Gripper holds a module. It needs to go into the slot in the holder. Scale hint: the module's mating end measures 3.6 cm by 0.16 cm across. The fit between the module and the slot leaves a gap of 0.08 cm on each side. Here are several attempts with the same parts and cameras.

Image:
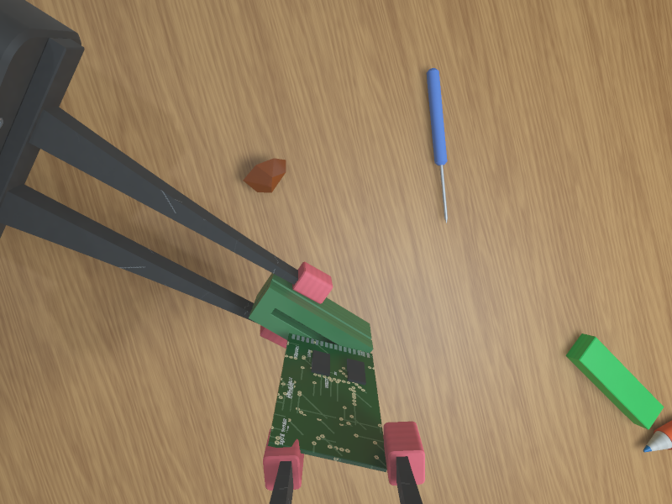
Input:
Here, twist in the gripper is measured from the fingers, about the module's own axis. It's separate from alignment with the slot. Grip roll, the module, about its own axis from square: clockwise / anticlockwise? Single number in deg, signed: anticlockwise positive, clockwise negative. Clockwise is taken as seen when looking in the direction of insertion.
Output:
-18.5

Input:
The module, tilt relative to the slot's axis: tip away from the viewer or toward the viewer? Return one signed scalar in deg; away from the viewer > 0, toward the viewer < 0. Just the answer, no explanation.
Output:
-0.1

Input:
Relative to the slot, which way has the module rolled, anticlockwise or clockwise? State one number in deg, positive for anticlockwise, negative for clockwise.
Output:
17.9

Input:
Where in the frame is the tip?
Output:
(330, 344)

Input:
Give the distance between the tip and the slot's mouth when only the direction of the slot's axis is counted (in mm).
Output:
0.6 mm

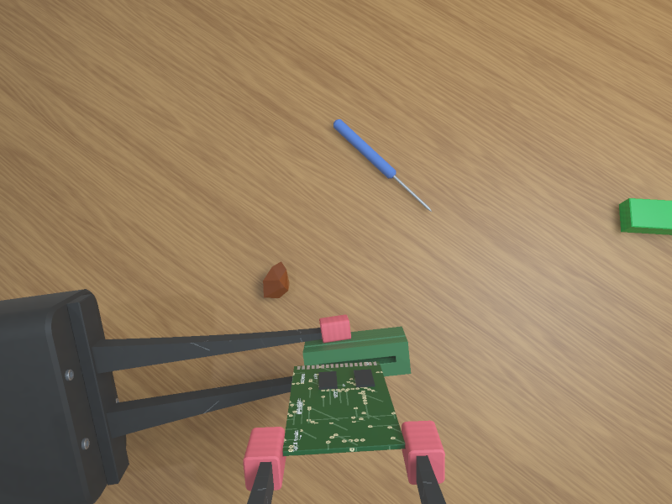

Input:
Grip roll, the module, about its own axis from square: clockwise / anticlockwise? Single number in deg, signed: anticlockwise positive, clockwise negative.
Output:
0.0

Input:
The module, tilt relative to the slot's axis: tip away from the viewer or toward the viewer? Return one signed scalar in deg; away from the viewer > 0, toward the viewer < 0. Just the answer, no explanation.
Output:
0.7

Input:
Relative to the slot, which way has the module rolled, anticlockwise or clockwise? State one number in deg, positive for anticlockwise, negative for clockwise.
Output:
-4.2

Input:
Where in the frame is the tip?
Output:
(336, 365)

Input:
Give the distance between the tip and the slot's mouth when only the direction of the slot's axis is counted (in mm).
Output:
26.9 mm

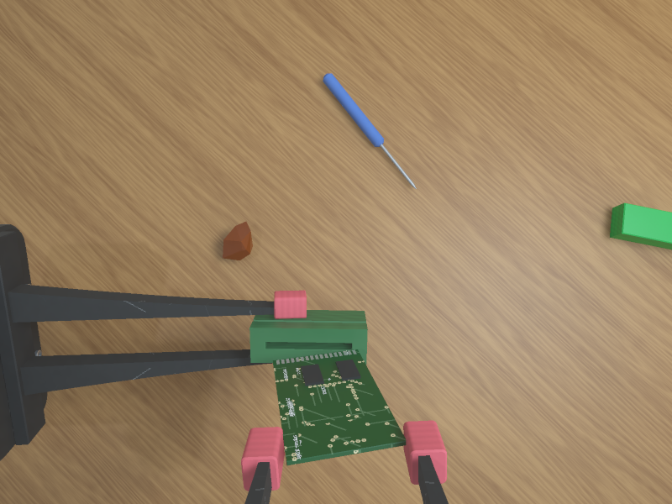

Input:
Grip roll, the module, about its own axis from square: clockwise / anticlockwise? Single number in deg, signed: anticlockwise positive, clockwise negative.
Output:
-0.1

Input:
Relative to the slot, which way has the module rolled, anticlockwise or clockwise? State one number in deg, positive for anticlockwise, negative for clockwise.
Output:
3.6

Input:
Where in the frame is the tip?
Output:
(315, 356)

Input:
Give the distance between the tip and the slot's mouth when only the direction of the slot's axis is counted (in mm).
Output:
8.3 mm

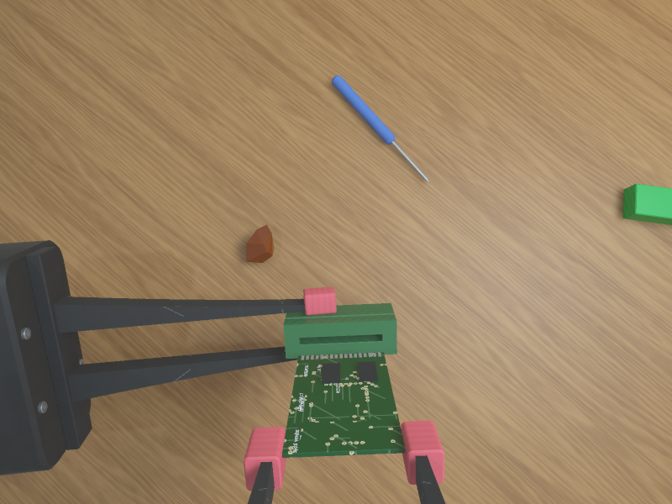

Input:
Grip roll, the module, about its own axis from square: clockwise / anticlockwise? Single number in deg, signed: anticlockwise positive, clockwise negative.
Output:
0.0

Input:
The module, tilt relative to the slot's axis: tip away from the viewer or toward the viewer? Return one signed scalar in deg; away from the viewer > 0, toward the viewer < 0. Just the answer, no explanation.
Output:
0.0

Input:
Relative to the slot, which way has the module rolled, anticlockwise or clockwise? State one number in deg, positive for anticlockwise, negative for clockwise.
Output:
0.0

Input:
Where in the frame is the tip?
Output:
(341, 355)

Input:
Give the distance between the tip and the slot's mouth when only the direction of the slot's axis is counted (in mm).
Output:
15.5 mm

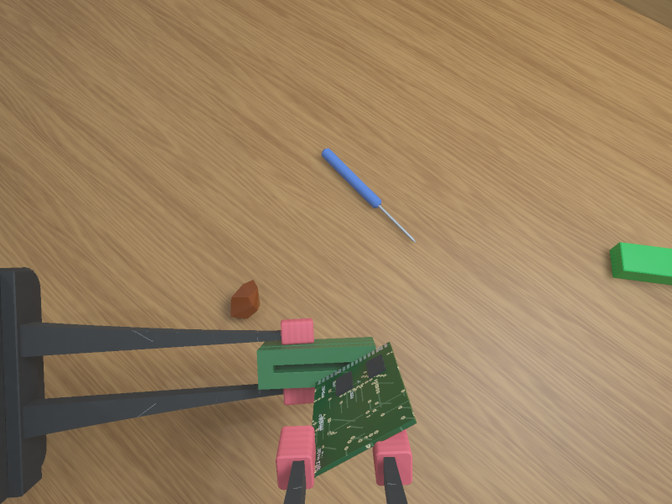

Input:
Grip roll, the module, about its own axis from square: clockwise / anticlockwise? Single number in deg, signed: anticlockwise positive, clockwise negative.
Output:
27.7

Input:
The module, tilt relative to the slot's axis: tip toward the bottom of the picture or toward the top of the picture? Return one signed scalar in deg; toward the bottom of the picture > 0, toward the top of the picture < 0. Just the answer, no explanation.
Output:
-10.3

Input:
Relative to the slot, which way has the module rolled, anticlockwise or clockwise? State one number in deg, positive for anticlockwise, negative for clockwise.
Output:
27.8

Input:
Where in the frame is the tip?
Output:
(353, 363)

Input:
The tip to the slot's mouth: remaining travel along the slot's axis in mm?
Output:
Unclear when looking along the axis: probably 0 to 19 mm. A side view would settle it.

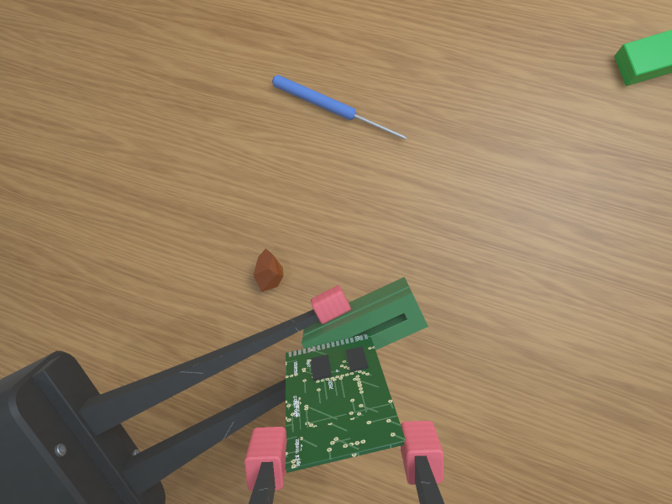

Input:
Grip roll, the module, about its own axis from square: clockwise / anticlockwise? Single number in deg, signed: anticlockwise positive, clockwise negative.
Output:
8.9

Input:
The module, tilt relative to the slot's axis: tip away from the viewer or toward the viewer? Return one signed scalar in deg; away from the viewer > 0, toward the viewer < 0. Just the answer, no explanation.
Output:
-6.2

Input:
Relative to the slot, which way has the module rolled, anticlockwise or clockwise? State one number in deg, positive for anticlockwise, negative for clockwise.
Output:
-14.5

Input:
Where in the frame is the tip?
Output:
(328, 344)

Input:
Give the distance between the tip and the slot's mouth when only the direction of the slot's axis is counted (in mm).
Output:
1.6 mm

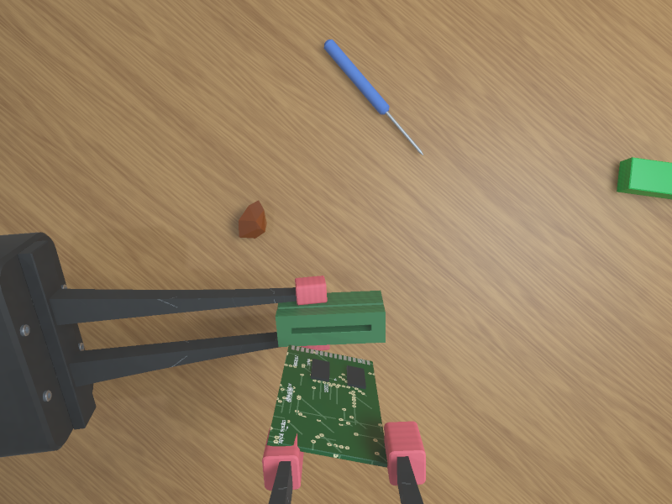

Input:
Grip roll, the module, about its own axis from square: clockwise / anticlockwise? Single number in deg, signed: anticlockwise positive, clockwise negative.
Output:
-14.9

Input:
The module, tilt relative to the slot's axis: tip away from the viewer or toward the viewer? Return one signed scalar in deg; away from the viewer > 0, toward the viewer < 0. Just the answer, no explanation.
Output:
6.8

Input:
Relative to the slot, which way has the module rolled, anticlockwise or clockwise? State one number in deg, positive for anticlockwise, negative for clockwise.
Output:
-14.9

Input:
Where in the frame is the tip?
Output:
(330, 354)

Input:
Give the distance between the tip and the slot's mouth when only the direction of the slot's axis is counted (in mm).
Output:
23.2 mm

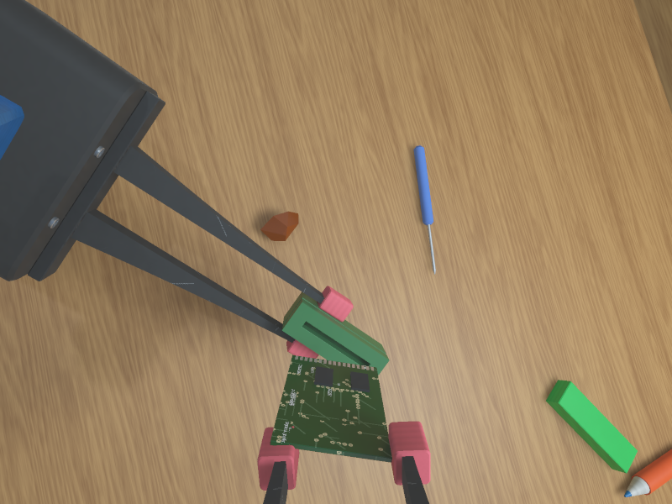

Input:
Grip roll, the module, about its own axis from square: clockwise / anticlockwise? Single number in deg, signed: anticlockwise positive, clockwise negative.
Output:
-11.2

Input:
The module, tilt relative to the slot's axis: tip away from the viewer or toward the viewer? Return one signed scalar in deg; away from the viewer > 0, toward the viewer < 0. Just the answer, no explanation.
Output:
-1.1

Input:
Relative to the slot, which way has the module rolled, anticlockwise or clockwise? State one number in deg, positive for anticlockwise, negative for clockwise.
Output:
26.9

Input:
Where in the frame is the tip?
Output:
(334, 362)

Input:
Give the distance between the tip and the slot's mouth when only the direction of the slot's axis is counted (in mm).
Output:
23.6 mm
